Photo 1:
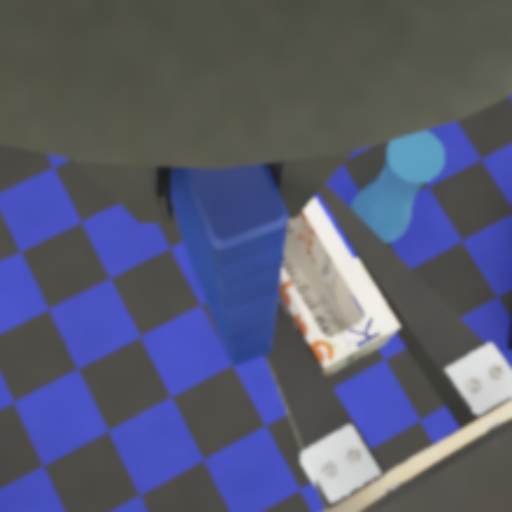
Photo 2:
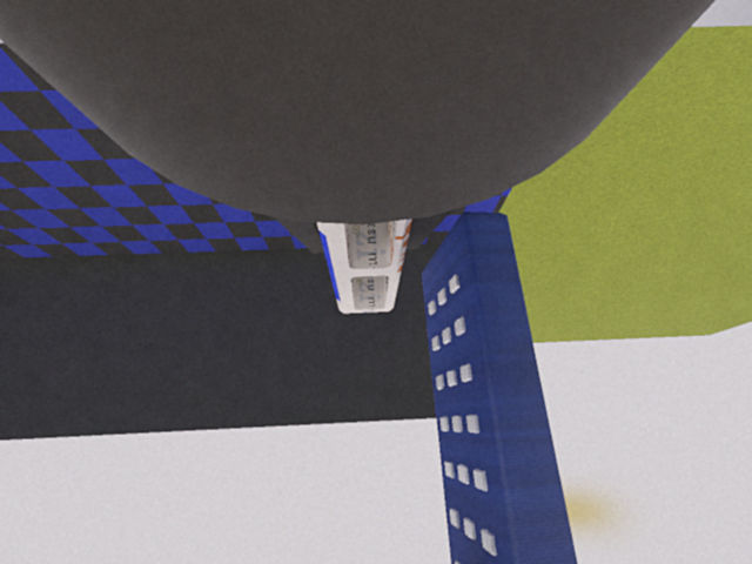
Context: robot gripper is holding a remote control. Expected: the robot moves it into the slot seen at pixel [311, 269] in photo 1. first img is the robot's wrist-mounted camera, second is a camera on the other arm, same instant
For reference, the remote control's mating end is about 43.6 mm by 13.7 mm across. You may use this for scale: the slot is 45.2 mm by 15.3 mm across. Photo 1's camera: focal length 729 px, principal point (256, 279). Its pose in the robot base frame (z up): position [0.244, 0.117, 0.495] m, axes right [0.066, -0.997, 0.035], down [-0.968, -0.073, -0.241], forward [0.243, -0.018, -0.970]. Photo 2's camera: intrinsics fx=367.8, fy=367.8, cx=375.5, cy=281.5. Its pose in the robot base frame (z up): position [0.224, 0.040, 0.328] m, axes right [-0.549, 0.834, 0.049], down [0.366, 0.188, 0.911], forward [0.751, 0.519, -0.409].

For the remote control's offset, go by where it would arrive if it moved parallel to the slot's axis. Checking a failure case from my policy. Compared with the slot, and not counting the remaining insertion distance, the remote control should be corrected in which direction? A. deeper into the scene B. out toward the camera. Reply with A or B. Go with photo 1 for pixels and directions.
A
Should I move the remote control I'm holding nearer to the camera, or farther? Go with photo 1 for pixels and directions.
I should move it farther.
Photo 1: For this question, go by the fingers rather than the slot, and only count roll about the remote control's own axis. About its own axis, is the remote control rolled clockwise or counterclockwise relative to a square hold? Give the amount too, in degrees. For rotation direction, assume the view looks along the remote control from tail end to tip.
19 deg counterclockwise
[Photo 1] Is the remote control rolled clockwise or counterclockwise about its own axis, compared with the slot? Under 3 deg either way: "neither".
clockwise
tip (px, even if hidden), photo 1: (227, 296)
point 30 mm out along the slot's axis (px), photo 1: (319, 236)
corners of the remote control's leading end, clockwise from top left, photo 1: (187, 245), (220, 232), (269, 350), (234, 364)
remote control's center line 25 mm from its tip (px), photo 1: (224, 272)
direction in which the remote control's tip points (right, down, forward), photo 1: [-0.01, 0.29, 0.96]
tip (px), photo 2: (457, 246)
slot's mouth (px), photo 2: (370, 240)
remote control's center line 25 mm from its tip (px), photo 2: (468, 321)
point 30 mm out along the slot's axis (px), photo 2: (375, 335)
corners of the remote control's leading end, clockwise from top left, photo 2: (463, 211), (504, 212), (453, 271), (423, 271)
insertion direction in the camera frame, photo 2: [-0.05, -0.93, 0.35]
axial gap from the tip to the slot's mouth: 1.0 mm
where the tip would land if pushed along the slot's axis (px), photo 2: (457, 243)
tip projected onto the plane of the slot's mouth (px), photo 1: (227, 297)
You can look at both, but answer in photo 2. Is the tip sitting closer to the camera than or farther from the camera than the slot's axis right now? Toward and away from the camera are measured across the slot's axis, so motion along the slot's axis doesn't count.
farther
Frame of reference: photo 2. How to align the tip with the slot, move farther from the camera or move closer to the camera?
closer
